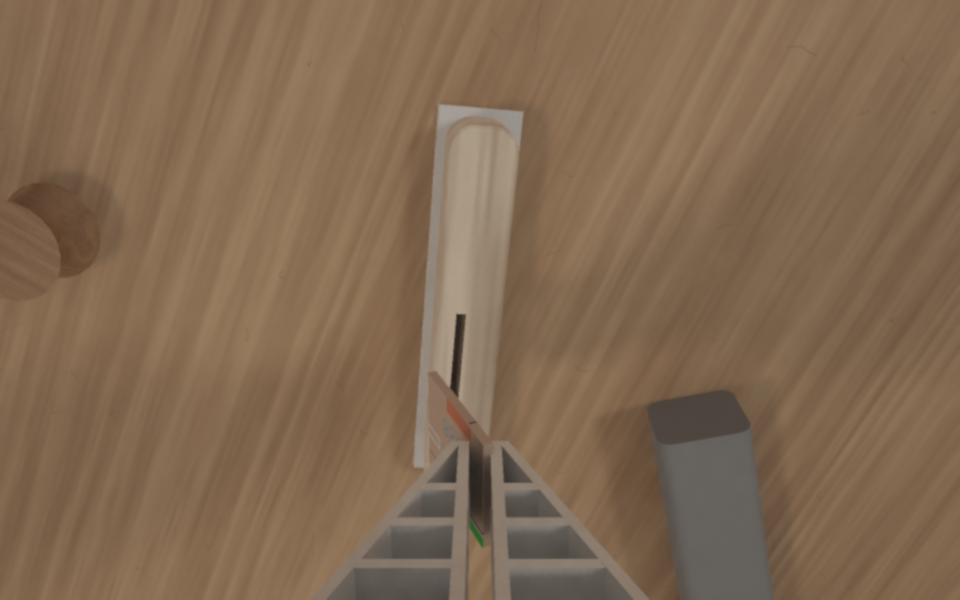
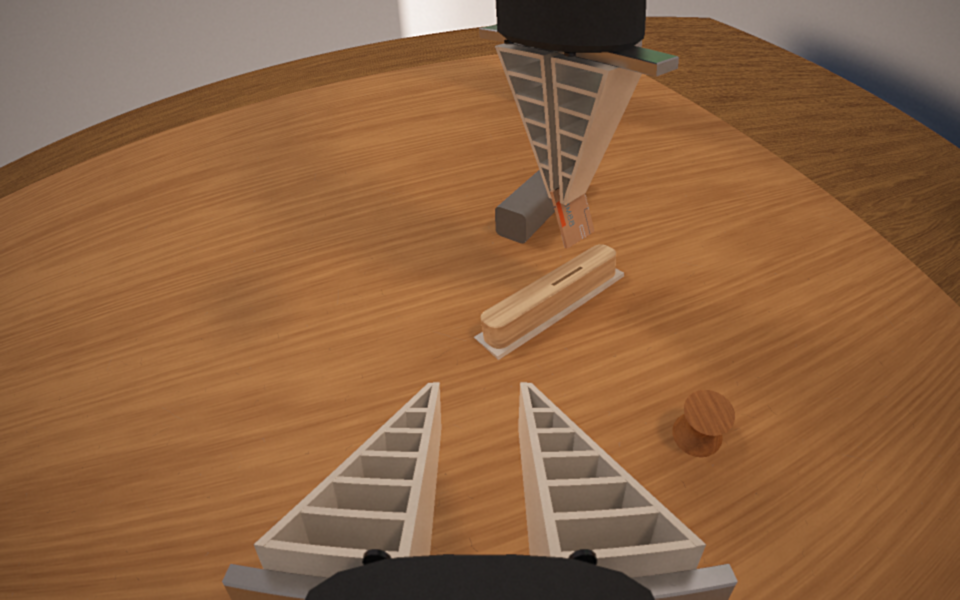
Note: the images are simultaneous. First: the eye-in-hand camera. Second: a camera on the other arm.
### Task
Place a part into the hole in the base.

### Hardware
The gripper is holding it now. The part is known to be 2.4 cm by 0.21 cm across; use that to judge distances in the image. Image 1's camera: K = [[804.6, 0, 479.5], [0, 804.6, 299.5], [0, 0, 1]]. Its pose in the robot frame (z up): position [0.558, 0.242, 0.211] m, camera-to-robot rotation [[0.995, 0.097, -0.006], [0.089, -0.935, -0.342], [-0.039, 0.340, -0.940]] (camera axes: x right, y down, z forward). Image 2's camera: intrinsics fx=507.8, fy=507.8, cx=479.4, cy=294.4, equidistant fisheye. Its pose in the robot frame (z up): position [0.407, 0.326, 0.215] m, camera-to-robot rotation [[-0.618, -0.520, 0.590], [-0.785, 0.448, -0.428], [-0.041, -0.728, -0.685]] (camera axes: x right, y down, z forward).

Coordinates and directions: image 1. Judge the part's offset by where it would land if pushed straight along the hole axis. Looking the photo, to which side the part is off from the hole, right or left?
Left
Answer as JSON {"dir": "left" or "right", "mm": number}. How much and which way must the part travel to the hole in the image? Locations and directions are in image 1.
{"dir": "right", "mm": 7.1}
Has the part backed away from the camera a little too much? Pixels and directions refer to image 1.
Yes
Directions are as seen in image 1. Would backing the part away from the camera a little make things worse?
Yes
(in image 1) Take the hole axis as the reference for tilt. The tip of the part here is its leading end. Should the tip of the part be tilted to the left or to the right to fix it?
The tip should be tilted to the right.
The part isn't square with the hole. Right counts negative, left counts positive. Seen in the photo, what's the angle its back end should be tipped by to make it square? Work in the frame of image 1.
18°
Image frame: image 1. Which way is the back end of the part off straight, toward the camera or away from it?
Away from the camera, by 3°.
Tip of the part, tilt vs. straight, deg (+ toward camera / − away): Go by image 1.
3°
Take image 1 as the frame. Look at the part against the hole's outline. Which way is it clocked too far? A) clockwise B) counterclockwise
B
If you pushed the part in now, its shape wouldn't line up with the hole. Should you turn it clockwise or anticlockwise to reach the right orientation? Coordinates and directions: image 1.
Turn it clockwise.
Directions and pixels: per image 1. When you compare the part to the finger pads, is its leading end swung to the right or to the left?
Left
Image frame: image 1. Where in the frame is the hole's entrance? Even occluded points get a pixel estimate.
x=457, y=358
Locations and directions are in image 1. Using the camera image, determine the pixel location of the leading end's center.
x=432, y=418
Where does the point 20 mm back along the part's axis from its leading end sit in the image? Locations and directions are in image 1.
x=465, y=464
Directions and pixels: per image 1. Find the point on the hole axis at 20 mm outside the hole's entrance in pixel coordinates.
x=461, y=393
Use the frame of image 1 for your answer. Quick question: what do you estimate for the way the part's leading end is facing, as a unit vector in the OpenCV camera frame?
[-0.39, -0.36, 0.85]
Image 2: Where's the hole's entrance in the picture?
x=567, y=275
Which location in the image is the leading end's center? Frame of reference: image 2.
x=580, y=239
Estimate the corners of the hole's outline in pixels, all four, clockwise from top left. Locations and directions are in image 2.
x=550, y=284, x=580, y=266, x=583, y=268, x=554, y=286
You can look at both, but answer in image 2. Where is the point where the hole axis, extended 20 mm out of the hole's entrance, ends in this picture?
x=567, y=247
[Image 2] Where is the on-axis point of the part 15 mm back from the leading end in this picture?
x=573, y=214
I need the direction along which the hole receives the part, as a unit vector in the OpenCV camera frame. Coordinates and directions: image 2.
[0.11, 0.78, 0.61]
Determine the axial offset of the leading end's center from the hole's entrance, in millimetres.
26.0
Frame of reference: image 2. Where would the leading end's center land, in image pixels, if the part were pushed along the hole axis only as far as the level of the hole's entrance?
x=580, y=278
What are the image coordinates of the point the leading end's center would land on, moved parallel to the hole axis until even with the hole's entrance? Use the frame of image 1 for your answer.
x=430, y=369
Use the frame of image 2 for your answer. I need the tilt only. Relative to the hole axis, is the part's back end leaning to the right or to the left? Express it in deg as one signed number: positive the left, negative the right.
13
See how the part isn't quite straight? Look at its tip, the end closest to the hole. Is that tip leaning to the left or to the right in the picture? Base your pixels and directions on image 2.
Right
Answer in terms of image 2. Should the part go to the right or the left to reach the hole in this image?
The left
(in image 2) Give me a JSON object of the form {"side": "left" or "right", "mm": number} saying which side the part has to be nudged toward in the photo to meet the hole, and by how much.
{"side": "left", "mm": 7.3}
